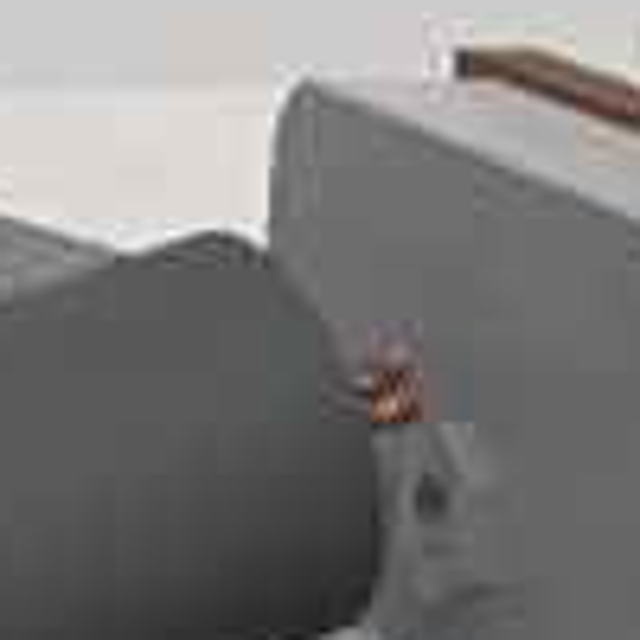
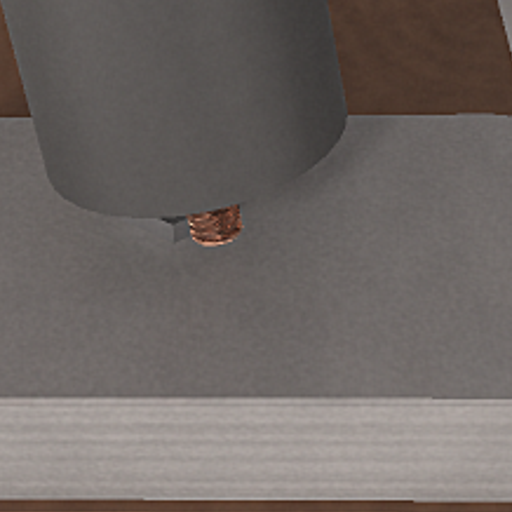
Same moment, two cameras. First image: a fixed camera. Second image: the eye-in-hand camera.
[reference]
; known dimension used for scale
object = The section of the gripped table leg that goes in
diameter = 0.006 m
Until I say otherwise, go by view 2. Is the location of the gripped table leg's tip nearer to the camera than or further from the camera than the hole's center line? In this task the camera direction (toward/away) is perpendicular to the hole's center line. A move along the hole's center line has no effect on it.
Nearer
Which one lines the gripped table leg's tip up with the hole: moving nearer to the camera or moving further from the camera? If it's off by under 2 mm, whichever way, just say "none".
Further
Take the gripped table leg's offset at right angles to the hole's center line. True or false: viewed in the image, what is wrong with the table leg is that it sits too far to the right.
True
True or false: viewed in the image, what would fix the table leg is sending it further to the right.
False
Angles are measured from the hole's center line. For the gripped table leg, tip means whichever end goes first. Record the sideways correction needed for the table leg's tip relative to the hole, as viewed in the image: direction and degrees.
Left, 10°
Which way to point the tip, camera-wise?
Away from the camera.
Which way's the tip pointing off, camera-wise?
Toward the camera.
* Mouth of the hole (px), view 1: [430, 516]
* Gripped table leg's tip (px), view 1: [403, 386]
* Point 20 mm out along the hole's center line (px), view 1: [191, 520]
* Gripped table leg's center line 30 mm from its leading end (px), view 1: [76, 500]
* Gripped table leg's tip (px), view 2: [217, 231]
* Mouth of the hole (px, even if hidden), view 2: [174, 177]
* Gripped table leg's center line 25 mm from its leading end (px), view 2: [172, 31]
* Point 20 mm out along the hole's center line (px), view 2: [168, 46]
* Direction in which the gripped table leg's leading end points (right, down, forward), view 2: [0.20, 0.91, 0.36]
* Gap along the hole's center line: 0.9 mm
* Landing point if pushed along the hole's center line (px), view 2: [217, 237]
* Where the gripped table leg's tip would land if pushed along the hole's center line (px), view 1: [414, 386]
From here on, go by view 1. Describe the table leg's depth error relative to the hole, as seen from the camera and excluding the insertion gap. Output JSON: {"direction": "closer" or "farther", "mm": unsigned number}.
{"direction": "farther", "mm": 2.9}
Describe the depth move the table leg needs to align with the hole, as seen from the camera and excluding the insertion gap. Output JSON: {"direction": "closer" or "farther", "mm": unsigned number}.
{"direction": "closer", "mm": 2.9}
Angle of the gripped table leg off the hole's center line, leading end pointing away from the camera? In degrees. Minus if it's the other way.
7
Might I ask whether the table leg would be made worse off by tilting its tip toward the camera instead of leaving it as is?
No
